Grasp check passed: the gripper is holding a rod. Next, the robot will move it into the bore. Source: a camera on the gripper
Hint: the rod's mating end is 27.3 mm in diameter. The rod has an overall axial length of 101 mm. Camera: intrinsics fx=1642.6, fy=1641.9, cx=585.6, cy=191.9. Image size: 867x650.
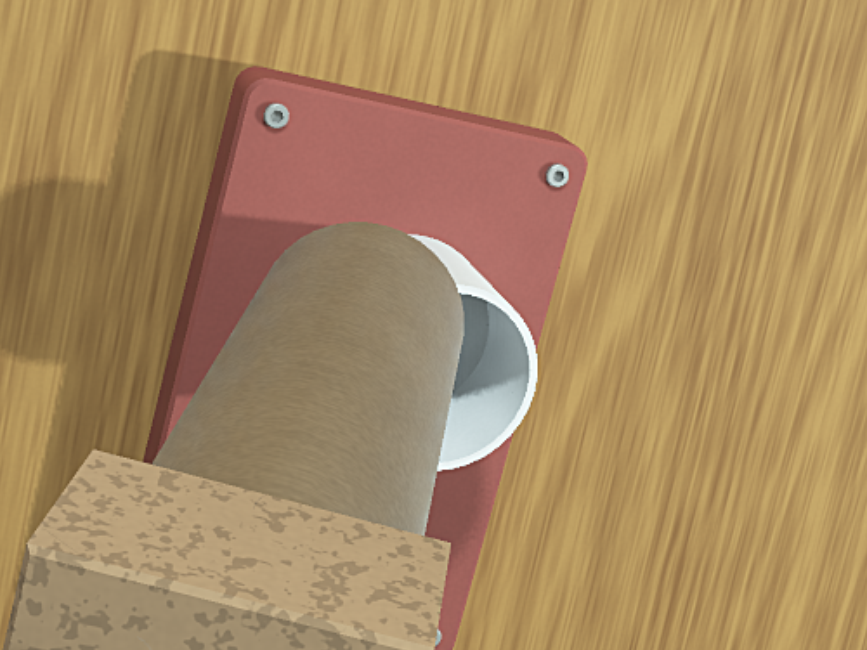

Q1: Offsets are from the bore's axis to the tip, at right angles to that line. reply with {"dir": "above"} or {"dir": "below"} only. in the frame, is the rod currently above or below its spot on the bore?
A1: {"dir": "above"}

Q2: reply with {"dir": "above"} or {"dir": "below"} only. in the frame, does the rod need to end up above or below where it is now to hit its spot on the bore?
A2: {"dir": "below"}

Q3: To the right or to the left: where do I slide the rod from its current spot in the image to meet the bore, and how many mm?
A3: To the right, 17.8 mm

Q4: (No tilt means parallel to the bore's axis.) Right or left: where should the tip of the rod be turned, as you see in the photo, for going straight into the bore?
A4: left

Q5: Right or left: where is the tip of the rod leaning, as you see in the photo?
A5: right
